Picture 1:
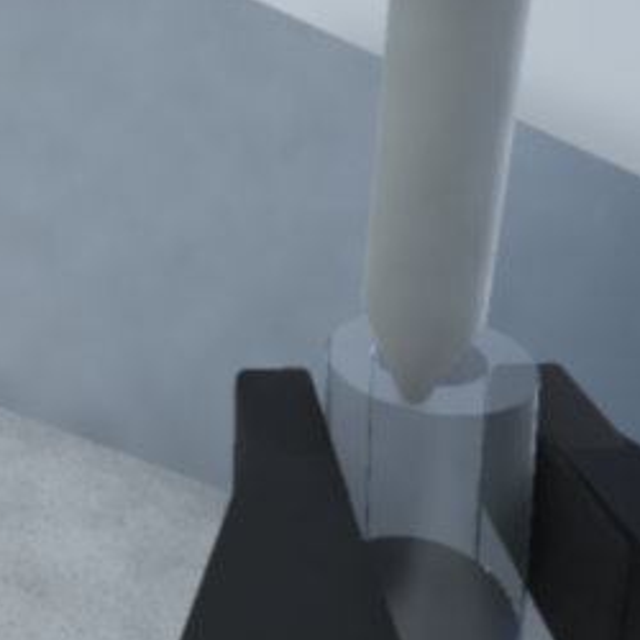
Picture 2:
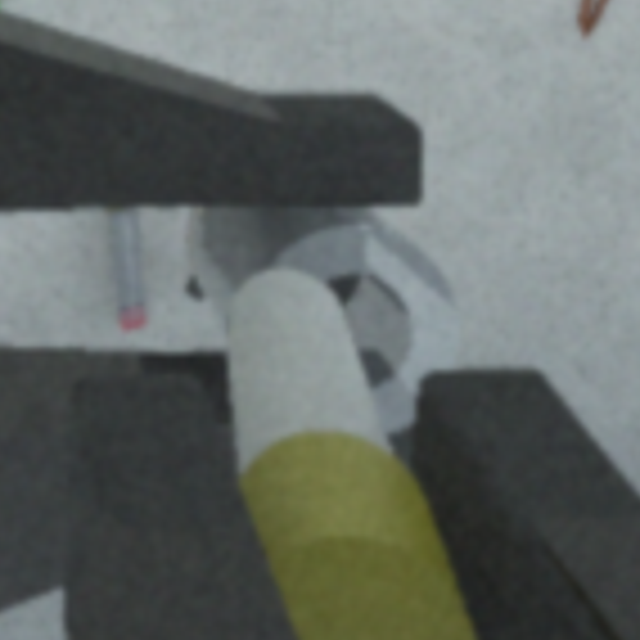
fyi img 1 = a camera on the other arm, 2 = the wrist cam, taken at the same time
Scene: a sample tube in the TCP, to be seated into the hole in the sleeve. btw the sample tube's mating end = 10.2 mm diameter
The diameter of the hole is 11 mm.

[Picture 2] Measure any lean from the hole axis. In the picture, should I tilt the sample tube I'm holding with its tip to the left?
Yes

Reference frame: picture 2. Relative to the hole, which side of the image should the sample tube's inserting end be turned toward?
Left

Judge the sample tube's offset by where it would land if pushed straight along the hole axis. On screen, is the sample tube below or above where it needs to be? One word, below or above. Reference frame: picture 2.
above

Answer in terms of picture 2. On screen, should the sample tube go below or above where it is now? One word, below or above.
below

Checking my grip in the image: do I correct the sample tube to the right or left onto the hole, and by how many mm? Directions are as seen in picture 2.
Right, 7 mm
